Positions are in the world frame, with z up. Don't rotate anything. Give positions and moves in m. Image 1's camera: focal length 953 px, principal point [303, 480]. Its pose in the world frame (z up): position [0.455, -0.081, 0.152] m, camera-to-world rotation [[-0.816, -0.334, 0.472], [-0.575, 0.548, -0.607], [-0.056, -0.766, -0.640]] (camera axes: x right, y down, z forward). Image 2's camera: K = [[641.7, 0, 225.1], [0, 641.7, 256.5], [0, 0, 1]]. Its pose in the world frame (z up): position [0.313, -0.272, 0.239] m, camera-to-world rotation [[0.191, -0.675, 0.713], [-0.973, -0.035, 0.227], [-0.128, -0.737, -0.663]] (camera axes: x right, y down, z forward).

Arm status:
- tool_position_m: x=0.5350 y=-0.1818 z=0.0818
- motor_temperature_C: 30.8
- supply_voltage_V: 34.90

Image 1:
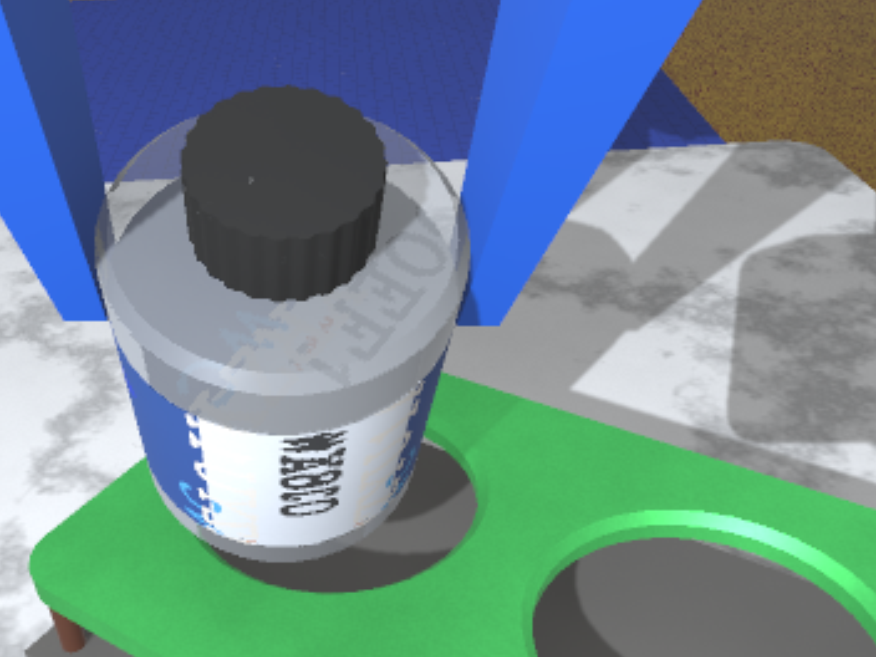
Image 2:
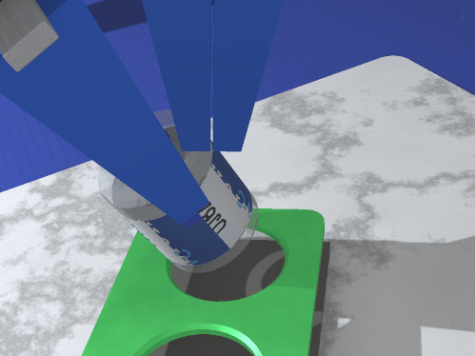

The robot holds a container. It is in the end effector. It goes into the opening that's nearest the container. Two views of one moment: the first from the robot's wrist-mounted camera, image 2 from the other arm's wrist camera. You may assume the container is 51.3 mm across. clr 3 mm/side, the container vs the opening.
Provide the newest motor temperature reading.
30.8 C

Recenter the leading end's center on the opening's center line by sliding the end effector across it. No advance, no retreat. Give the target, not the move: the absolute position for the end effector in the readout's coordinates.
x=0.5280 y=-0.1887 z=0.0818
